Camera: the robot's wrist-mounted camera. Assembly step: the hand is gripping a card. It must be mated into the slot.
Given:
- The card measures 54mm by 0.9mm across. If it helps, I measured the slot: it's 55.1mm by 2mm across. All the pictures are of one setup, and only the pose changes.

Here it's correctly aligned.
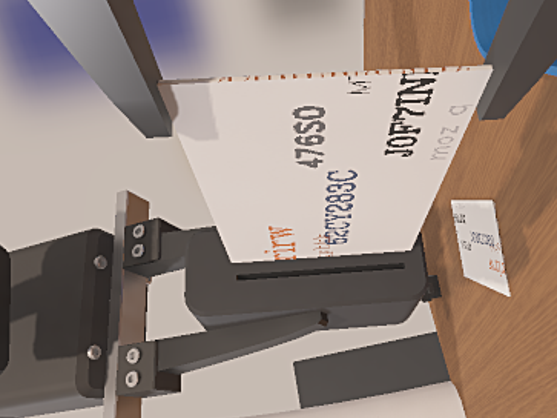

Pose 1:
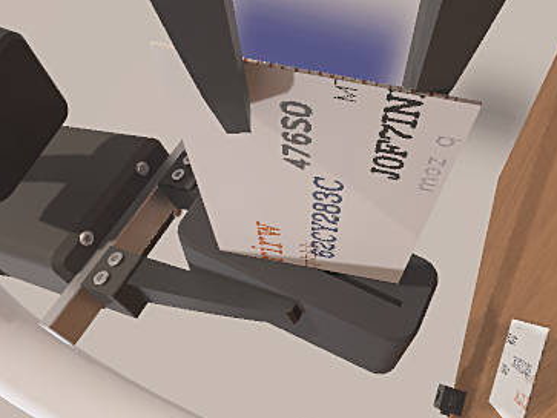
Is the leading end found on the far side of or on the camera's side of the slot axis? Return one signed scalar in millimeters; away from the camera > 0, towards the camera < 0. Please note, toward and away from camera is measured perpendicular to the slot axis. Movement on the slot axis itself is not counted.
-0.6
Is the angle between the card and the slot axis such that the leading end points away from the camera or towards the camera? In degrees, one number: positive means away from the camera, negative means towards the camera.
4
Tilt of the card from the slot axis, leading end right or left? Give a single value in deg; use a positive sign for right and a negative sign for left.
1
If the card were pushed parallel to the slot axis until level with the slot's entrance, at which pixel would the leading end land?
(308, 266)

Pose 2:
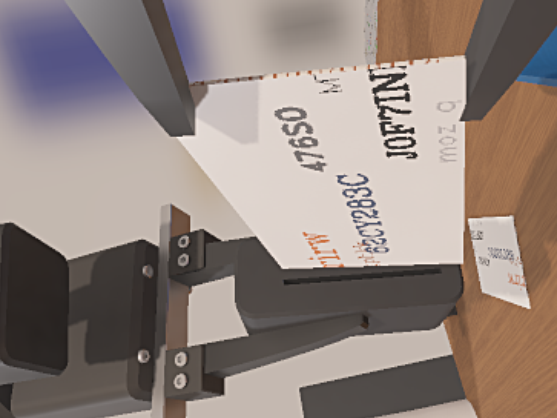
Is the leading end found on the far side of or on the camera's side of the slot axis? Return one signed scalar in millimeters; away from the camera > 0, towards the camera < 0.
-6.5
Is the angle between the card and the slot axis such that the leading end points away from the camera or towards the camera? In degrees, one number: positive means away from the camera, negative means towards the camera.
3
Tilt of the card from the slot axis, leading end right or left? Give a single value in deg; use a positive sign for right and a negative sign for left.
13
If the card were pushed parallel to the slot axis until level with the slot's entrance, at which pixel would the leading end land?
(363, 294)
